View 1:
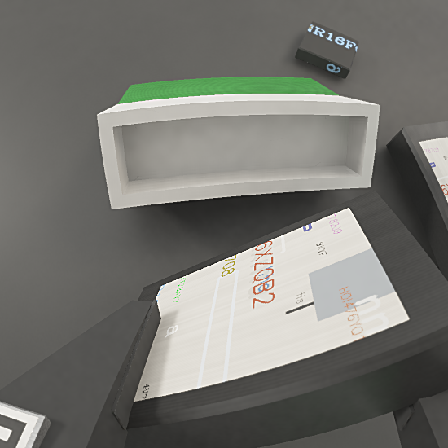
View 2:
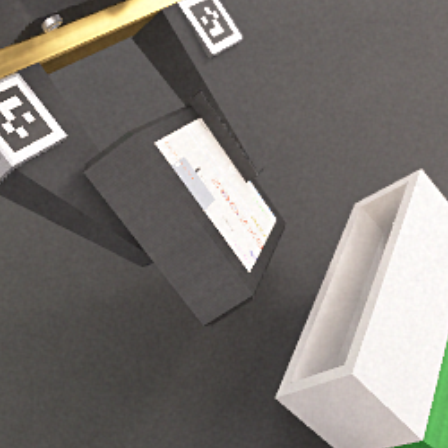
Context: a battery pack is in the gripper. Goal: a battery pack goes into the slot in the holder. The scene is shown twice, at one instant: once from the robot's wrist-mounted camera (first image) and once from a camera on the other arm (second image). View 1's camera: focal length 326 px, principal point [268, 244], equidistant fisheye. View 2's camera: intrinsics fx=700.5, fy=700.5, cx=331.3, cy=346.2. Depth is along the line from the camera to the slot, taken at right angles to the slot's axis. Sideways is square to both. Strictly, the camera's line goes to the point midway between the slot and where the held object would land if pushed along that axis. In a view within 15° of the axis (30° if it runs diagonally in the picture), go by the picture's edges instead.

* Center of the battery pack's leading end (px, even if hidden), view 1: [261, 263]
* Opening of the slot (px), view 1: [248, 149]
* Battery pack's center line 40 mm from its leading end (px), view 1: [259, 388]
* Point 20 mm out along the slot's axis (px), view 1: [266, 170]
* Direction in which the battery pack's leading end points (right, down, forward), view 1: [-0.01, -0.49, 0.87]
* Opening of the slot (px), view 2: [353, 274]
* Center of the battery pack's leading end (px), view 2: [253, 270]
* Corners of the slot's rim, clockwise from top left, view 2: [360, 206], [408, 181], [344, 365], [290, 382]
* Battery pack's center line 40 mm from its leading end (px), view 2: [167, 153]
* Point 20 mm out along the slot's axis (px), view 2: [306, 224]
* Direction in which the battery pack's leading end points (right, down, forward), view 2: [0.55, 0.77, 0.32]
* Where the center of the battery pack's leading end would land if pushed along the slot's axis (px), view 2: [287, 303]
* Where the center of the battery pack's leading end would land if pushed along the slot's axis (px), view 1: [250, 236]
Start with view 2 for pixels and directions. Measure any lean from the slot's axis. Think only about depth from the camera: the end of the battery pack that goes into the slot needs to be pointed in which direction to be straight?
Away from the camera
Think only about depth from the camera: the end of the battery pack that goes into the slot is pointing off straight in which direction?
Toward the camera
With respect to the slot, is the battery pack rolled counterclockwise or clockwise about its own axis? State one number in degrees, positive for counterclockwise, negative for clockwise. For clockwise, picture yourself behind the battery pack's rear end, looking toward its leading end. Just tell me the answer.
25.9
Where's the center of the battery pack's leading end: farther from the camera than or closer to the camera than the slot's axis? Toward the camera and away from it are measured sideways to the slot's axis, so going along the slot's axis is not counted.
Farther
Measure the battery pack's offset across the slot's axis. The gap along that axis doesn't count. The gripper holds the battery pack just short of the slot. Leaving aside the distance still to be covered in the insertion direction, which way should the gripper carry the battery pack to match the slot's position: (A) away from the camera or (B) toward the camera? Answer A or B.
B
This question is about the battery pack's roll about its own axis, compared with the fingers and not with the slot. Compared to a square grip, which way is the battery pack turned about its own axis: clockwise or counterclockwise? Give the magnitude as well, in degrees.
Counterclockwise, 25.9°
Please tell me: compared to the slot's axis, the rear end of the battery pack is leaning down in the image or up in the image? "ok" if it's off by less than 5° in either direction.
Up
